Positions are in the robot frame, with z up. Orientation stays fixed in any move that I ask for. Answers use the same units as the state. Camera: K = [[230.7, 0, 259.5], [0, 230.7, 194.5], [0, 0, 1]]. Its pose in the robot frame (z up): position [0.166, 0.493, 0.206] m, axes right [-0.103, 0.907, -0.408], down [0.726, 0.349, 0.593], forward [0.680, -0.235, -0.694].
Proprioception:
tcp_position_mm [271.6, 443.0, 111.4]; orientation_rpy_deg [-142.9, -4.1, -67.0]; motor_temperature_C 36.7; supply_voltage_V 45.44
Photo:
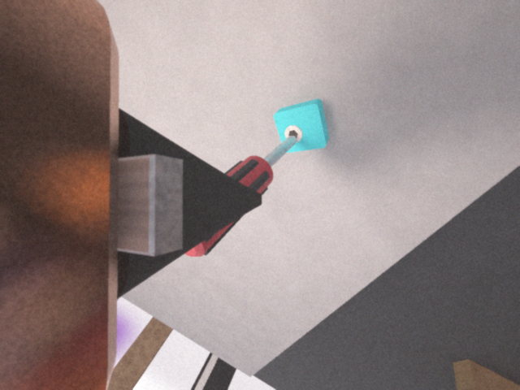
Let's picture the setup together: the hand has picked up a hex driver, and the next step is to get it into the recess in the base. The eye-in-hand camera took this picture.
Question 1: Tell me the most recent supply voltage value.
45.44 V
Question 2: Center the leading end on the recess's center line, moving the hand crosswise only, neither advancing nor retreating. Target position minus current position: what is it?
[-3.8, -0.9, 0.0]
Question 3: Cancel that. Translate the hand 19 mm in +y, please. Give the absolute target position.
[271.6, 462.0, 111.4]
